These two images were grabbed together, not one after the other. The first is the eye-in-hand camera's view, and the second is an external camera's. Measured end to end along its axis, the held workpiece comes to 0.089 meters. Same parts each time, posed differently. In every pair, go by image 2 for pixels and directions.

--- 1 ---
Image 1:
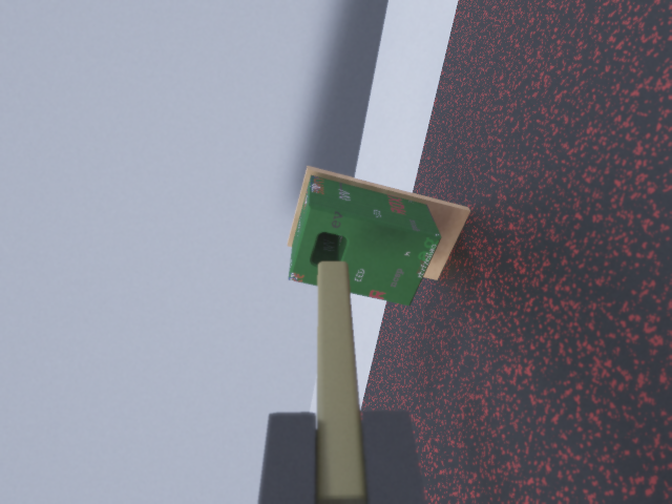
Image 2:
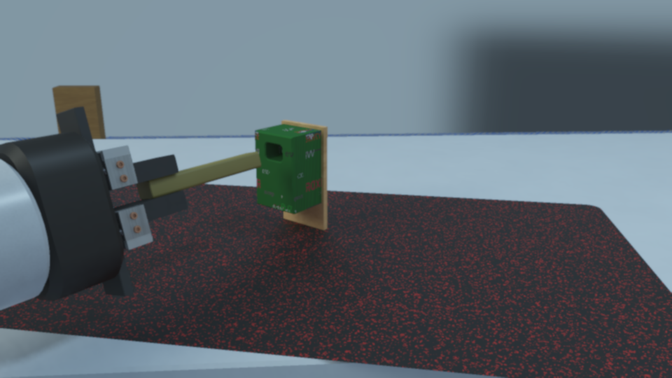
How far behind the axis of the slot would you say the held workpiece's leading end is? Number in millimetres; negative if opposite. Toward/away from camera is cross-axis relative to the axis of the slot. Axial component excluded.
-3.6
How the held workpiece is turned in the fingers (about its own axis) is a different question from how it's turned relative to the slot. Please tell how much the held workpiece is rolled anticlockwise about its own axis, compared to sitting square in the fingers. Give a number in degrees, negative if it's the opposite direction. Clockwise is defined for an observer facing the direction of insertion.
-1
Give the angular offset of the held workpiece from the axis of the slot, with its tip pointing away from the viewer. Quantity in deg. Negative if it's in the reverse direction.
-2
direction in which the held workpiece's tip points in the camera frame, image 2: [0.64, -0.24, 0.73]

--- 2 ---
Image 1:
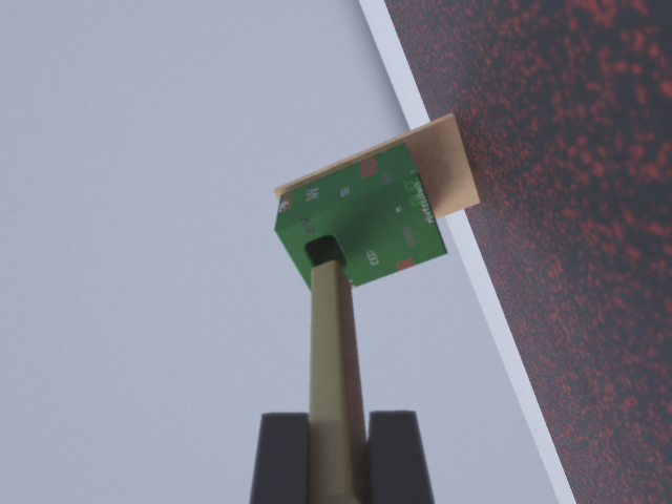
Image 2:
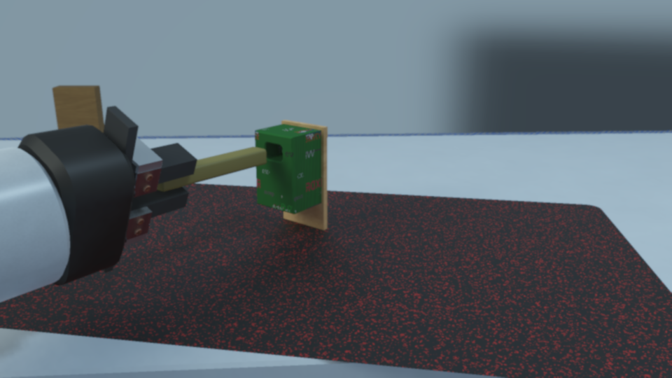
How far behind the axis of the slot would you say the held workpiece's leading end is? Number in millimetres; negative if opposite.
+3.5
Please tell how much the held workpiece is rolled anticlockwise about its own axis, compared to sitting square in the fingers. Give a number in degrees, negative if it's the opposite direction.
+24
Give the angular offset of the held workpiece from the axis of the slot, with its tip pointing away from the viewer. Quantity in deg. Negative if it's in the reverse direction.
-2
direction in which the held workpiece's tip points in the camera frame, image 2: [0.64, -0.23, 0.74]

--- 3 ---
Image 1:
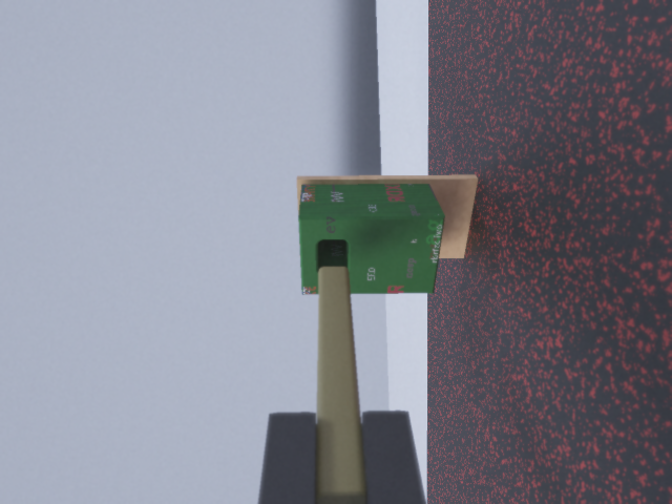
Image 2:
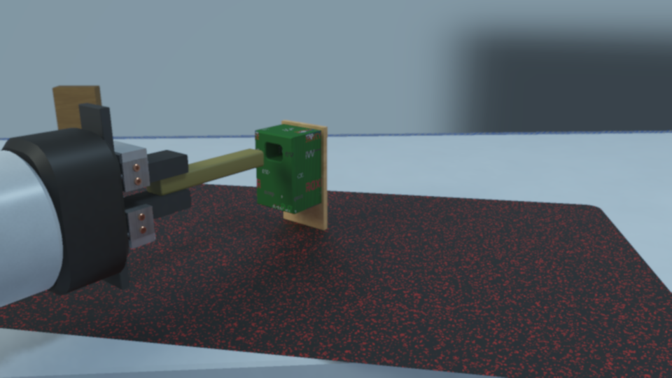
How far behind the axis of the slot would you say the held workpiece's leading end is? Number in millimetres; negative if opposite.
0.0
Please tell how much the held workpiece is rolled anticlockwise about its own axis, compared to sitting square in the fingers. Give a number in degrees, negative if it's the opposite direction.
0
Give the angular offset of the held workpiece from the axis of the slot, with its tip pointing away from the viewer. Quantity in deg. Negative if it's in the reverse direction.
0
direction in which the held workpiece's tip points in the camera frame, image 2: [0.61, -0.24, 0.76]

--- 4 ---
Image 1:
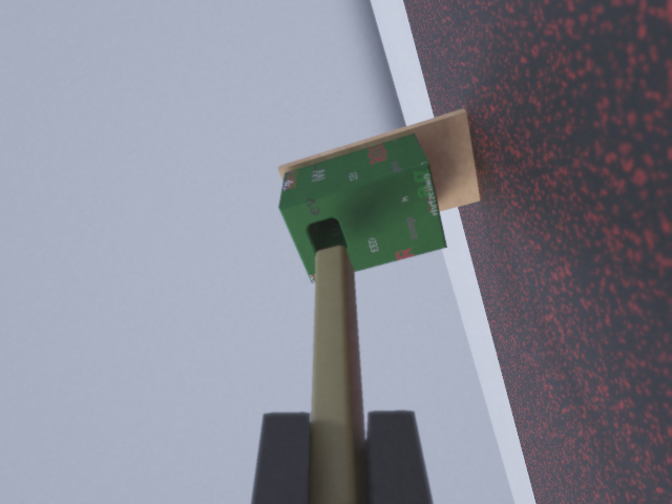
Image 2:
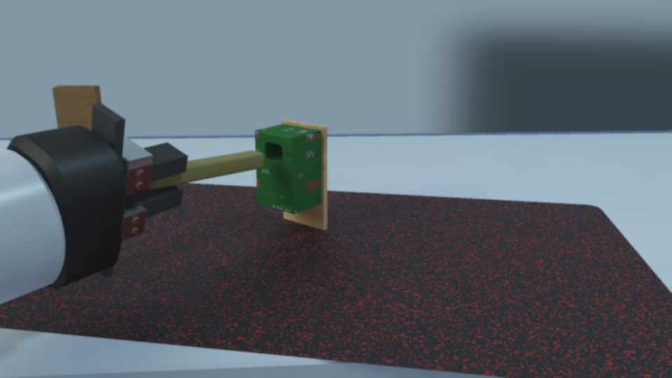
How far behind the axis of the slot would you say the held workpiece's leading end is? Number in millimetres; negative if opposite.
+2.5
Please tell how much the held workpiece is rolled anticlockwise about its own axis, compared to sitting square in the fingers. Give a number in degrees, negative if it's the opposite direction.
+18
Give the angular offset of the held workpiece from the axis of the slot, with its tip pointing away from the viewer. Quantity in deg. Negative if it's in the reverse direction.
-5
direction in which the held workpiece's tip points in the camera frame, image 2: [0.69, -0.18, 0.70]

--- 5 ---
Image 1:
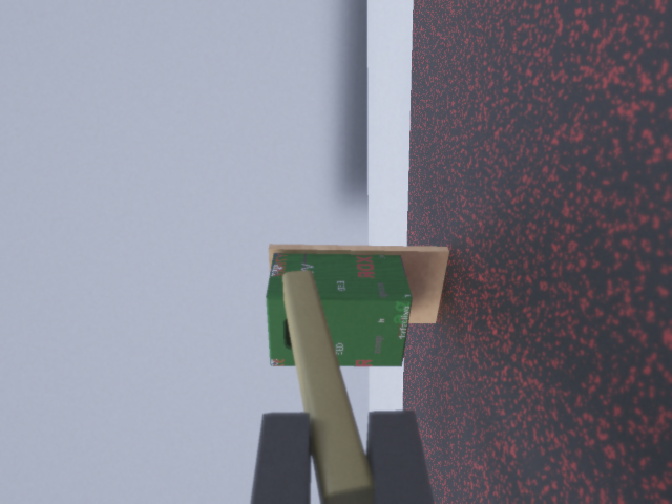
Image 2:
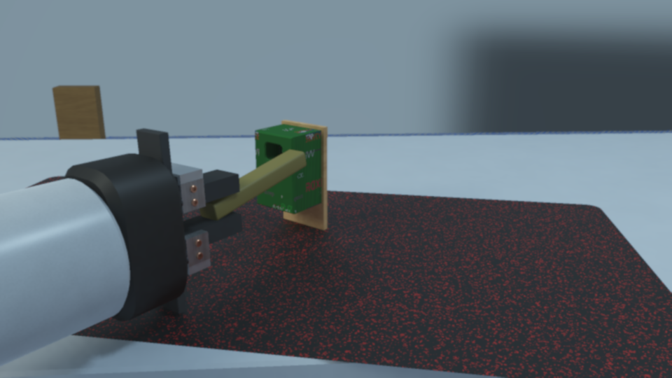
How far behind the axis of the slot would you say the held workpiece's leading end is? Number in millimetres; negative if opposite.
-25.2
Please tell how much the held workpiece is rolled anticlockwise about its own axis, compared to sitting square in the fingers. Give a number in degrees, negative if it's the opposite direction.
-1
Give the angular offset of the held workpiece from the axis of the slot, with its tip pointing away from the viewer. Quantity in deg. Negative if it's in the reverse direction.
-2
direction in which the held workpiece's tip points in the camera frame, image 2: [0.58, -0.41, 0.70]

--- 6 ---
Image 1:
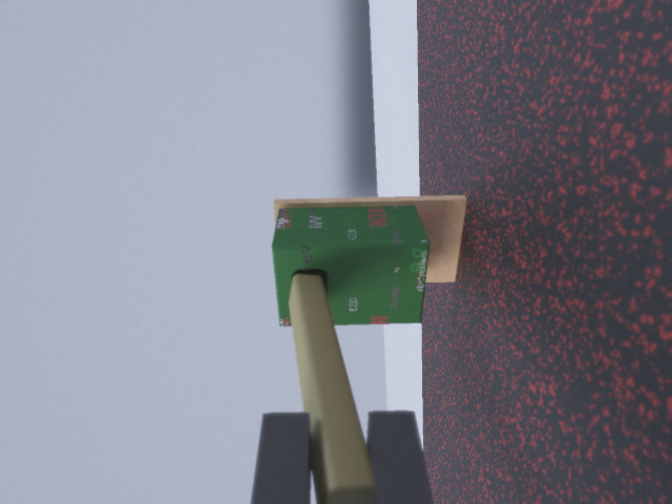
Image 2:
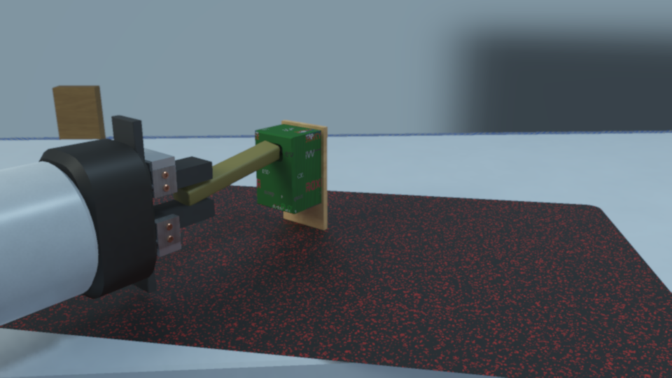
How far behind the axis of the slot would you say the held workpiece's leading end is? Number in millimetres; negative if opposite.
-0.7
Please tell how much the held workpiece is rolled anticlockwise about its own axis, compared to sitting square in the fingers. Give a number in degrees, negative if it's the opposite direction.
-11
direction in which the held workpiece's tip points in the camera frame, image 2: [0.57, -0.38, 0.72]
